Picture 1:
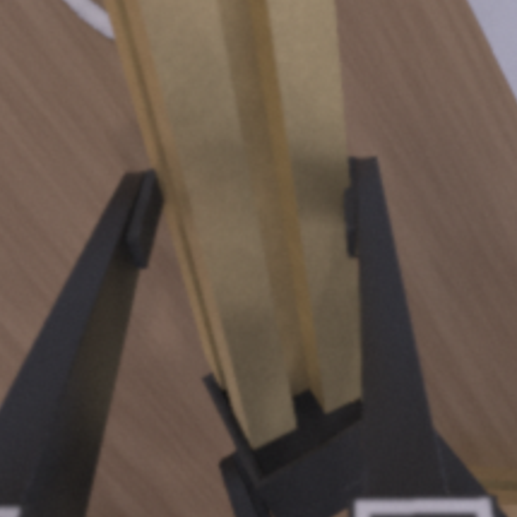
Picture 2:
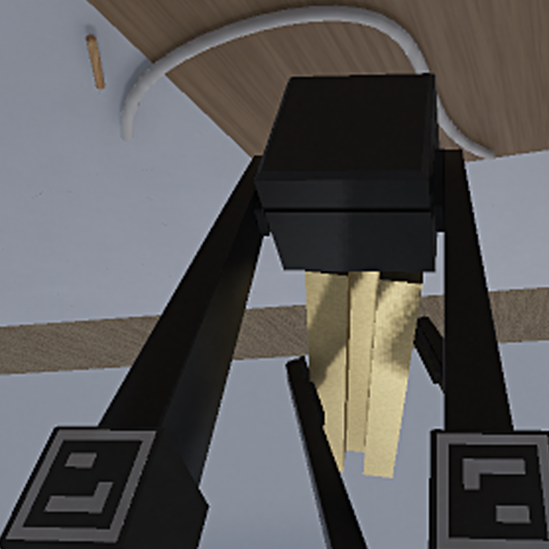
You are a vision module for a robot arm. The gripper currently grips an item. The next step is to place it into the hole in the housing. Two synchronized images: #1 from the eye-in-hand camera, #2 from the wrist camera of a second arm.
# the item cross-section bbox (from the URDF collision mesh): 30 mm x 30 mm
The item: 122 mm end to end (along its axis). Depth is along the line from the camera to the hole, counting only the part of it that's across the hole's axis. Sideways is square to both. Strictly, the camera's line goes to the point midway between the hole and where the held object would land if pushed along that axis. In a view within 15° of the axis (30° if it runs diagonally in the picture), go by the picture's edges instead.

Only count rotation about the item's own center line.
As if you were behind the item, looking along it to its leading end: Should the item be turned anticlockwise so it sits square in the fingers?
no

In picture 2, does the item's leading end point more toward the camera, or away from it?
toward
